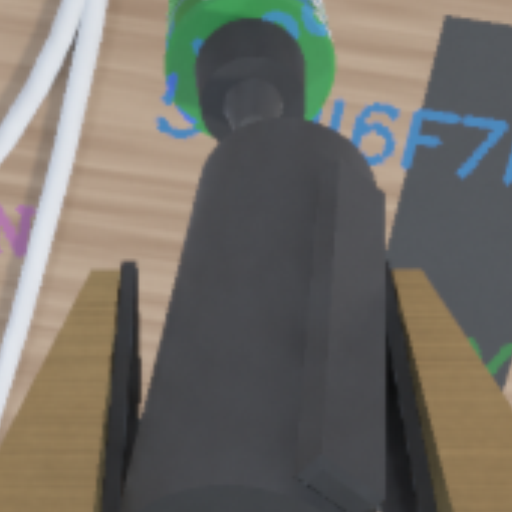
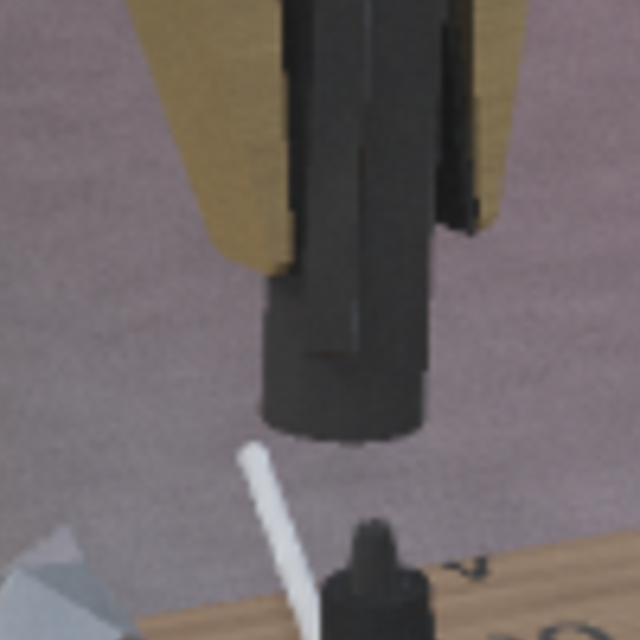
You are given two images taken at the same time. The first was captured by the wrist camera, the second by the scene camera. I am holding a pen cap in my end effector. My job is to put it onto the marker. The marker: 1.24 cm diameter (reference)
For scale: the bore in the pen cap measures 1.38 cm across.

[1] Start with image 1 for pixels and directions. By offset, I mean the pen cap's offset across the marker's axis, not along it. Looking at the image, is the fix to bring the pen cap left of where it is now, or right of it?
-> The fix is to bring it left.

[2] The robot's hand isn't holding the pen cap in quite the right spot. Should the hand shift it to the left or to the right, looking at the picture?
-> It should shift it to the left.

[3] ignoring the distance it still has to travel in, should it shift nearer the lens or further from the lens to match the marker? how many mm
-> nearer the lens, 1.0 mm

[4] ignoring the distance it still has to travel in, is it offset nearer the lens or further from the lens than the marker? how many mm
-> further from the lens, 1.0 mm

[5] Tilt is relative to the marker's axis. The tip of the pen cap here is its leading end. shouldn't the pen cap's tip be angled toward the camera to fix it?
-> no

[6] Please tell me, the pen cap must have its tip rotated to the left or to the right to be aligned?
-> To the left.
